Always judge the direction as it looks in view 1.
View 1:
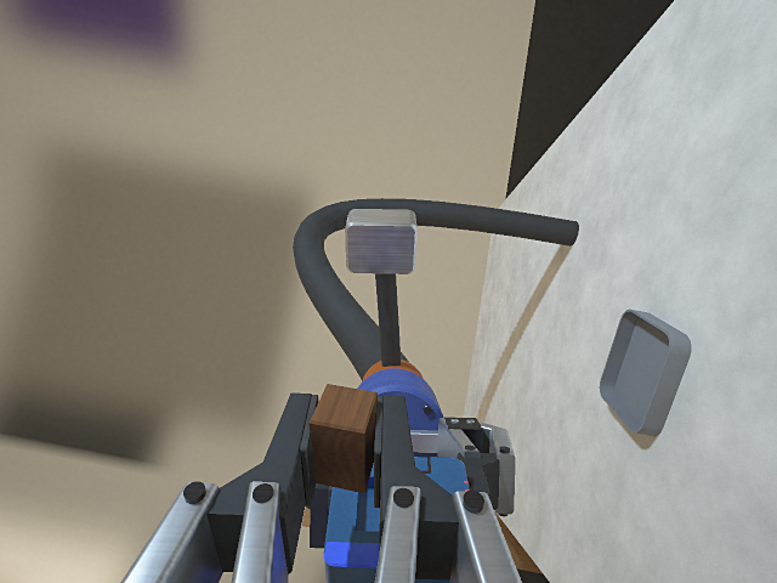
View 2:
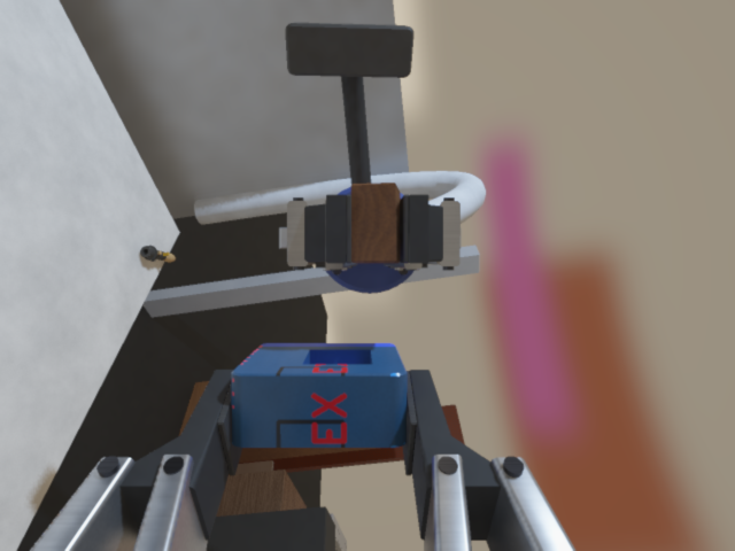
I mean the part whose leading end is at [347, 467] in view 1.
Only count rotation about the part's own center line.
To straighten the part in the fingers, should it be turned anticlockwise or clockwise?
anticlockwise
